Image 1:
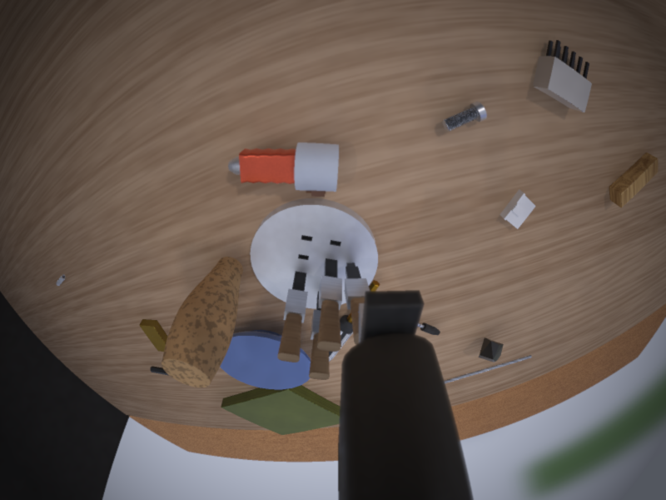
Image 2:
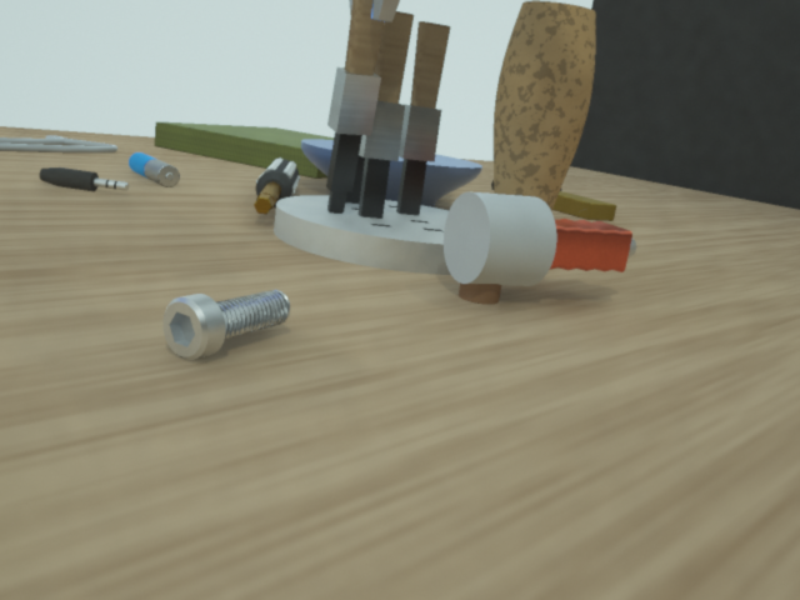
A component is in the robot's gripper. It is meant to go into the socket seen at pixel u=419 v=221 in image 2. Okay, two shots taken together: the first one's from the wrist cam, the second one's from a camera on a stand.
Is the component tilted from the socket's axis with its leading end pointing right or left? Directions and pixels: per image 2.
Left
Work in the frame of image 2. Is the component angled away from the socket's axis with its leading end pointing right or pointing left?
Left
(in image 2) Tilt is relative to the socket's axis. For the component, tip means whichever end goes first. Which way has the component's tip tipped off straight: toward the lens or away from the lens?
Away from the lens, by 12°.
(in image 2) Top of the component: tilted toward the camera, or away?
Toward
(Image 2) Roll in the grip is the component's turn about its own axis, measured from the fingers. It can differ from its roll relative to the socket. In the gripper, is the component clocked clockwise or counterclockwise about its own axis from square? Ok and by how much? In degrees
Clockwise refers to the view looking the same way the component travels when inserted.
Can't tell exactly from this view: probably between 25° clockwise and 10° counterclockwise. A closer look or another angle would help.
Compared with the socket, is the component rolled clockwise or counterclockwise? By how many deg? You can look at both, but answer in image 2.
Hard to tell from this view: somewhere between 14° clockwise and 20° counterclockwise. A closer look or another angle would help.
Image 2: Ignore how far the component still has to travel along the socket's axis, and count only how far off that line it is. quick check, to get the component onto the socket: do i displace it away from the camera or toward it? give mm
away from the camera, 10.6 mm
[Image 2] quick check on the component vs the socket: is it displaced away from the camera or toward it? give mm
toward the camera, 10.6 mm
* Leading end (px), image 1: (350,263)
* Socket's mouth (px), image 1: (303,257)
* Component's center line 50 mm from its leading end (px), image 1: (358,301)
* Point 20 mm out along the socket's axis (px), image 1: (300,275)
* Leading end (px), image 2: (335,212)
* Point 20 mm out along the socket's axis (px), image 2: (427,169)
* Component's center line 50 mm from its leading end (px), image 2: (358,77)
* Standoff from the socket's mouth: 0.7 mm
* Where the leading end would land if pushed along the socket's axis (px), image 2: (335,214)
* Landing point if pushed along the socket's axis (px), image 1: (350,263)
